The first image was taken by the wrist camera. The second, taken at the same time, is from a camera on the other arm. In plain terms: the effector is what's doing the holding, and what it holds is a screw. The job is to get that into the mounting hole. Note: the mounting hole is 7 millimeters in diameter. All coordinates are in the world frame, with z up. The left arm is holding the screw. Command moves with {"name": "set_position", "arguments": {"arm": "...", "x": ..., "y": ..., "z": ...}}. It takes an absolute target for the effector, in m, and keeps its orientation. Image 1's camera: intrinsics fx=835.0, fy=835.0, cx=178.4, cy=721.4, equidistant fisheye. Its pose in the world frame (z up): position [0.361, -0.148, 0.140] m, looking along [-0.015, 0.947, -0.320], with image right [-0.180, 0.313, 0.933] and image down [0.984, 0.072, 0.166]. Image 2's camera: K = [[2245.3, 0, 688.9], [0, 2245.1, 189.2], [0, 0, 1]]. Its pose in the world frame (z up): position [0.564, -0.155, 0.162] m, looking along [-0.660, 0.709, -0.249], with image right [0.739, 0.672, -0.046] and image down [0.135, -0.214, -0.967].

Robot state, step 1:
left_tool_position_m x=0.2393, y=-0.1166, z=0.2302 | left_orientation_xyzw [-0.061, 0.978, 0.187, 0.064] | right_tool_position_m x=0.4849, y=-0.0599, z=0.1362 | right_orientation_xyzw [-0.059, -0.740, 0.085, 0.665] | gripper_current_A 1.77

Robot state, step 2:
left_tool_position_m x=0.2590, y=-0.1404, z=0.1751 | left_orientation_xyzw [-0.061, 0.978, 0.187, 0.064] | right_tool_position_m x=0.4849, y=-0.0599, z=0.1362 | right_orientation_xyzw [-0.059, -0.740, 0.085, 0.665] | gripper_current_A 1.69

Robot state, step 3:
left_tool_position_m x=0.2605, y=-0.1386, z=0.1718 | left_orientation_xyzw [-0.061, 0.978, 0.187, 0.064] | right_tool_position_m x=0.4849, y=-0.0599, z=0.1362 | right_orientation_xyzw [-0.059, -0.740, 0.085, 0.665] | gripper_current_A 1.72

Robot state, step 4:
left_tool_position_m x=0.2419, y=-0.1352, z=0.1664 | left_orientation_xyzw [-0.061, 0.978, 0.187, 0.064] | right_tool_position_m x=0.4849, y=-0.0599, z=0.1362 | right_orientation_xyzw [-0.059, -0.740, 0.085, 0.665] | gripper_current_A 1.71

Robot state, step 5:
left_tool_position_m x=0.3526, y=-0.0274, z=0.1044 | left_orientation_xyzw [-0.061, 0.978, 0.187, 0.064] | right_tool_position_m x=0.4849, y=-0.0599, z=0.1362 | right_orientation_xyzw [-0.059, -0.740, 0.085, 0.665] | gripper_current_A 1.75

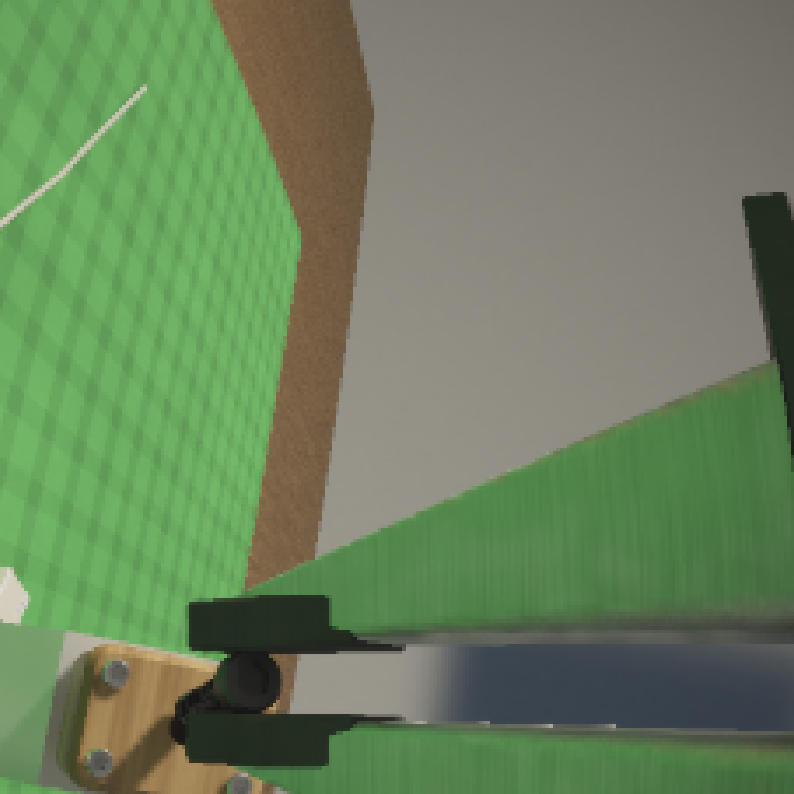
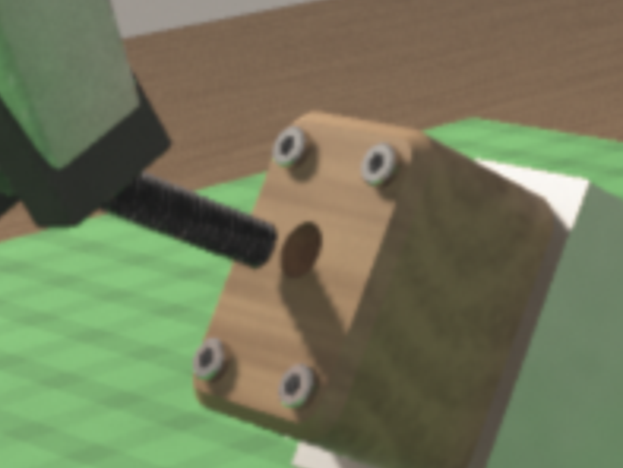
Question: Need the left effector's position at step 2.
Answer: x=0.2590, y=-0.1404, z=0.1751
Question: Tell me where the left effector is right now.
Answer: x=0.3526, y=-0.0274, z=0.1044
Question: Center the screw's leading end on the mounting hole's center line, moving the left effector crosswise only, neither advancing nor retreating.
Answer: {"name": "set_position", "arguments": {"arm": "left", "x": 0.3560, "y": -0.0269, "z": 0.1052}}
